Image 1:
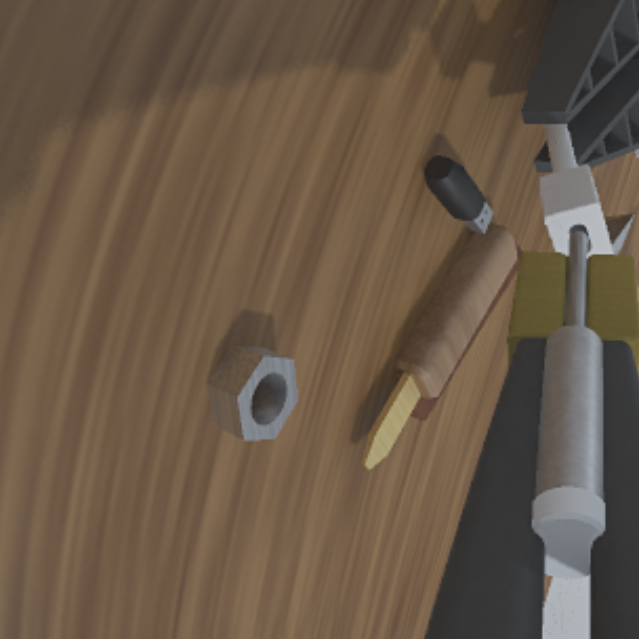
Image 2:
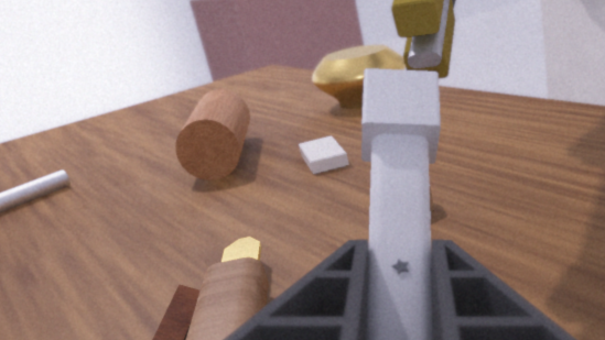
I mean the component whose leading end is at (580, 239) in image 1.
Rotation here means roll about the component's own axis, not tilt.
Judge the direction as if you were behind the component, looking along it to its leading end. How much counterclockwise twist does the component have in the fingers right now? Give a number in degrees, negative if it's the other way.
-3
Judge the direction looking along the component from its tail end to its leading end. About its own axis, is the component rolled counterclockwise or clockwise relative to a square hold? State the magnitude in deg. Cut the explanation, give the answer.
Clockwise, 3°
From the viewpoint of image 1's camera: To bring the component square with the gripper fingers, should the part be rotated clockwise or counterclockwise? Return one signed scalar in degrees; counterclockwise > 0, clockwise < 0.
-3
